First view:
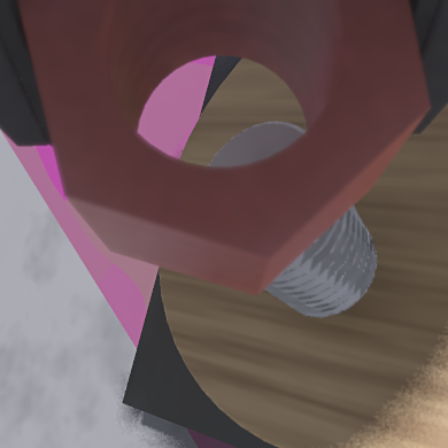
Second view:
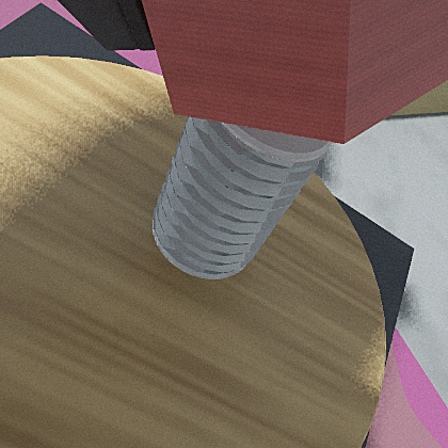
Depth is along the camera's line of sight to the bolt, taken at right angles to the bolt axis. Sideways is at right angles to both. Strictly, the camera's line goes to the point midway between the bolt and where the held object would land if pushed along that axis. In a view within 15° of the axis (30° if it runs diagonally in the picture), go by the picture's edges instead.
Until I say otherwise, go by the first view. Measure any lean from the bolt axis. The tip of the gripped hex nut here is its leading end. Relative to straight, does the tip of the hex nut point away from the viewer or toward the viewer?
away

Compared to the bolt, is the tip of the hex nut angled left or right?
Left.

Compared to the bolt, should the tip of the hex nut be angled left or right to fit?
Right.

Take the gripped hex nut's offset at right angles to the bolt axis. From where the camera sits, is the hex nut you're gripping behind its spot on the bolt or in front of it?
Behind
